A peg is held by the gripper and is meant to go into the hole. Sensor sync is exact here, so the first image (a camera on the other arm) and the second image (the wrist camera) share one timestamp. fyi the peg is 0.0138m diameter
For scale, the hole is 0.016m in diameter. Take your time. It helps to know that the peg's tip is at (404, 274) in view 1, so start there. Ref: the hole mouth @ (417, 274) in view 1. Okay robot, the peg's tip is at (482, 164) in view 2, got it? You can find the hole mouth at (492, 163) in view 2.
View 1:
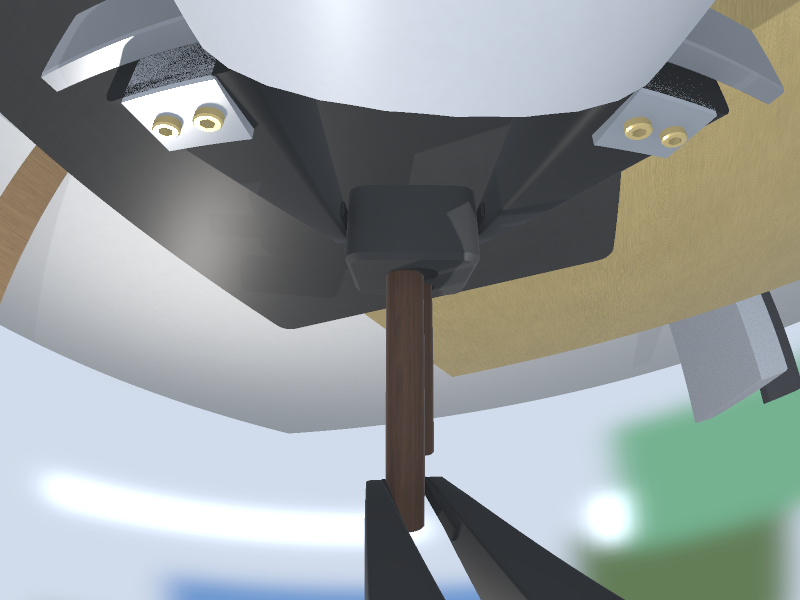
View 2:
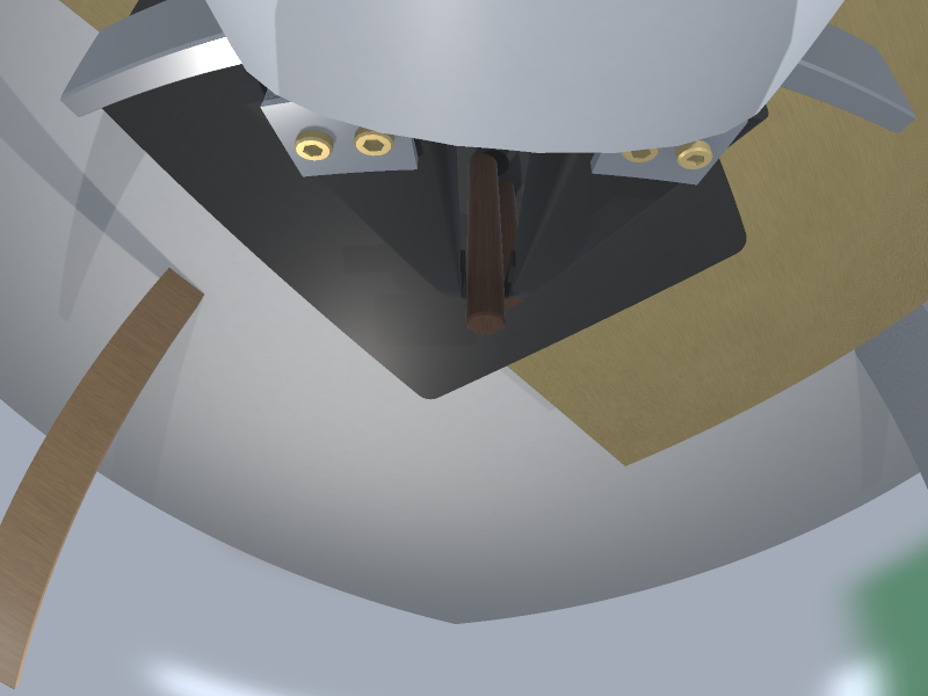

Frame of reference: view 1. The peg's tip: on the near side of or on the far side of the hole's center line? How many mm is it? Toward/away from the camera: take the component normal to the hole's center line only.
1.1 mm to the near side
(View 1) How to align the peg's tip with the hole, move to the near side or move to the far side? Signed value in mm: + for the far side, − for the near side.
+1.1
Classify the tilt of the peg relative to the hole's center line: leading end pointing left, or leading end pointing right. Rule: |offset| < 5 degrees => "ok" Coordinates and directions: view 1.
ok
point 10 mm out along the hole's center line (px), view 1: (418, 300)
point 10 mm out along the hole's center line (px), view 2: (493, 175)
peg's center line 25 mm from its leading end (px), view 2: (483, 196)
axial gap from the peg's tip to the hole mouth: 0.2 mm
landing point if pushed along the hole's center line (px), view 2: (482, 164)
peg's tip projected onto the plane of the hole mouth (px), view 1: (404, 273)
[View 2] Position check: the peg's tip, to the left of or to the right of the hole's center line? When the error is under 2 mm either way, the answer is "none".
left
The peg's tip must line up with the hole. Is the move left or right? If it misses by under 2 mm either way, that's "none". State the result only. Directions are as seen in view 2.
right
